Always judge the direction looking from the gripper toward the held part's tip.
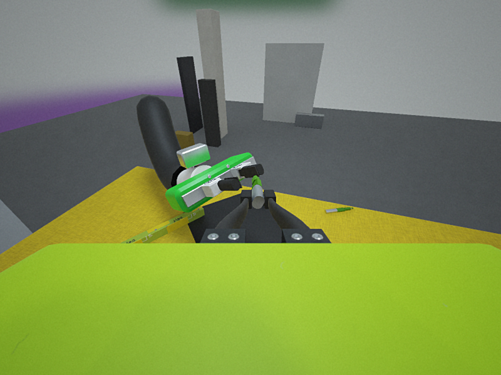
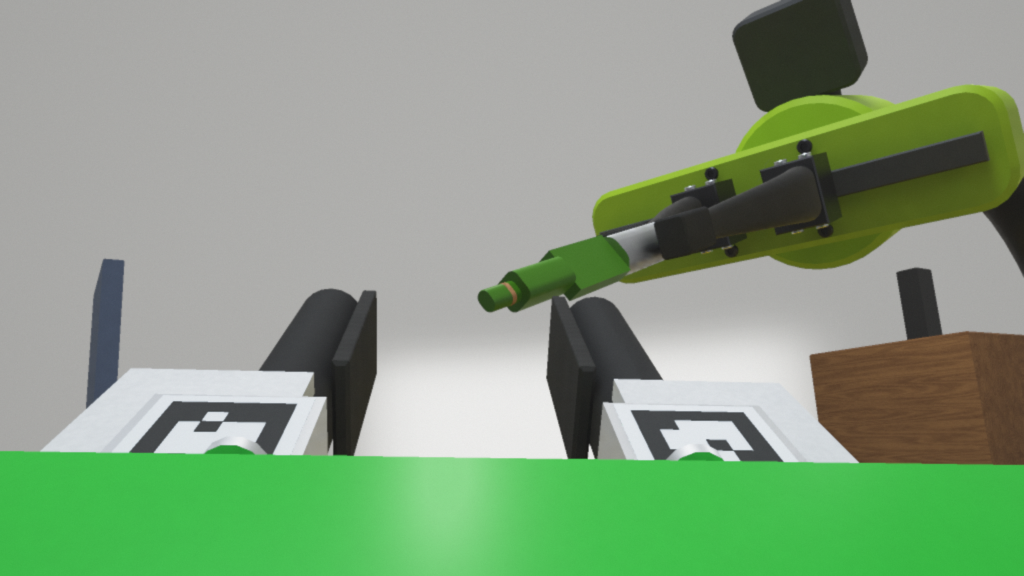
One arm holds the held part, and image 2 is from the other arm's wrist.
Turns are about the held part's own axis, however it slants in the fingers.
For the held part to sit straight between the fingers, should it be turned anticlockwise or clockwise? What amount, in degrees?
29° anticlockwise
